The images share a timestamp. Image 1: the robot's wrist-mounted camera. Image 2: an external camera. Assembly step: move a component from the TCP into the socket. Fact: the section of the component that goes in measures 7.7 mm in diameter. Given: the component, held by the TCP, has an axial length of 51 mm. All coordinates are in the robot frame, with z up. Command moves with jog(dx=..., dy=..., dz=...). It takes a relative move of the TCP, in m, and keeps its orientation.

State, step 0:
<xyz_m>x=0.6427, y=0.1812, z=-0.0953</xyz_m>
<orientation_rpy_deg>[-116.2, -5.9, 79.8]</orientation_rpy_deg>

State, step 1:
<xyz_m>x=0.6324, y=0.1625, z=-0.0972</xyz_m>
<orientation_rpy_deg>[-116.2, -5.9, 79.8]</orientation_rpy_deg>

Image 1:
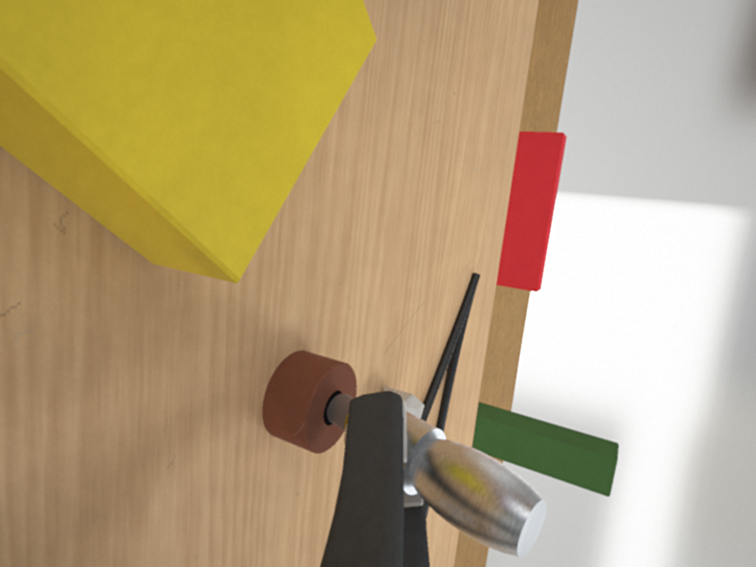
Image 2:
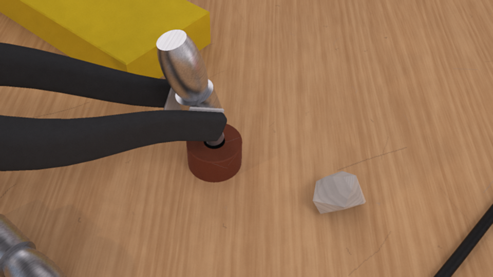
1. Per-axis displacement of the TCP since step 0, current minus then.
x=-0.0103, y=-0.0187, z=-0.0019
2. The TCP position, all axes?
x=0.6324, y=0.1625, z=-0.0972
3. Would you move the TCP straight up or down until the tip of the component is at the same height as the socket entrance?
jog(dx=0.0000, dy=0.0000, dz=-0.0011)
